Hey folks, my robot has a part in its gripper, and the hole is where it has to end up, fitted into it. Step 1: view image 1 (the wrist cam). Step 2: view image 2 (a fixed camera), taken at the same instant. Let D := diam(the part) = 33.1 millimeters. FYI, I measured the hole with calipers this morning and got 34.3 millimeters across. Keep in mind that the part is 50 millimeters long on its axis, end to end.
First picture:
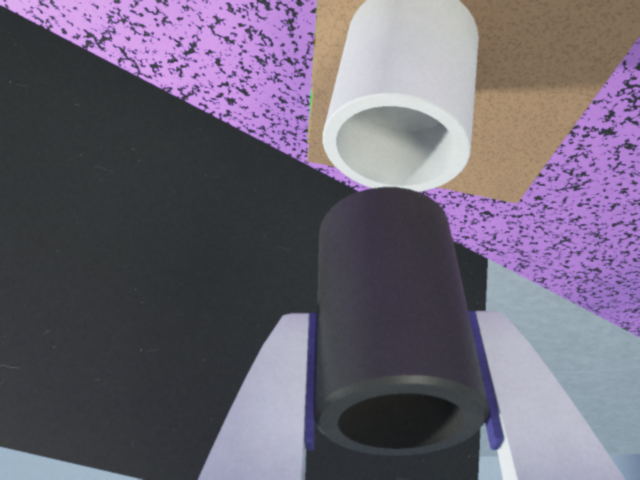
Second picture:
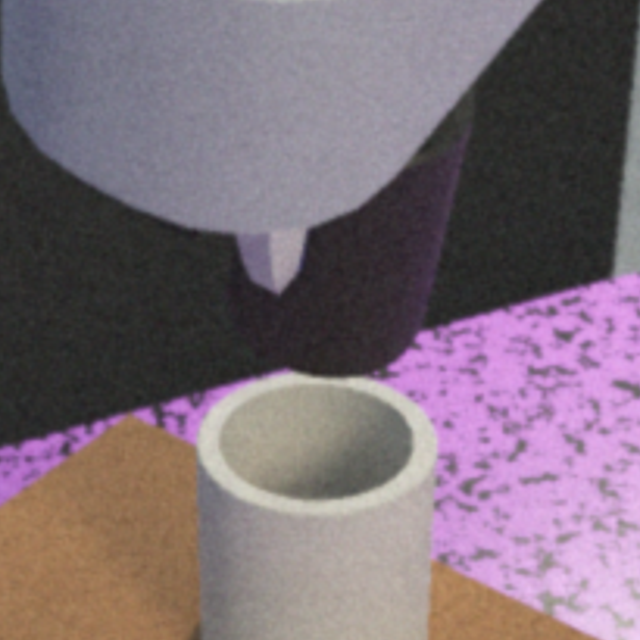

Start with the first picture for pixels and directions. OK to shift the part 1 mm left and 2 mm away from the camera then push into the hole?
Not yet. Swing the part's rear end 10° left and 14° away from the camera, pivoting on its tip. Then make that move, and guide it straight in.
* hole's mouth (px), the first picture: (394, 149)
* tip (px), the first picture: (383, 236)
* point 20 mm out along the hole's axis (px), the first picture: (385, 207)
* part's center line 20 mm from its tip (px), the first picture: (389, 298)
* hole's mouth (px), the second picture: (316, 440)
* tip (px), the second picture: (325, 301)
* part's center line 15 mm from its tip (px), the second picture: (336, 240)
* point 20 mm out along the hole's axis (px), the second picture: (317, 345)
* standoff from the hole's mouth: 30 mm
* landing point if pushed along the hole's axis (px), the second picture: (323, 445)
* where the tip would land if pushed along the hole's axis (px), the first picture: (398, 145)

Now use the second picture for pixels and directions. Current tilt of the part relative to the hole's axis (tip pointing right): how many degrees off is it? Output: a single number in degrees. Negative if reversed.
-6

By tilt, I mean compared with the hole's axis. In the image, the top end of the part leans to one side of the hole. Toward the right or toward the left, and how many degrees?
Toward the right, 6°
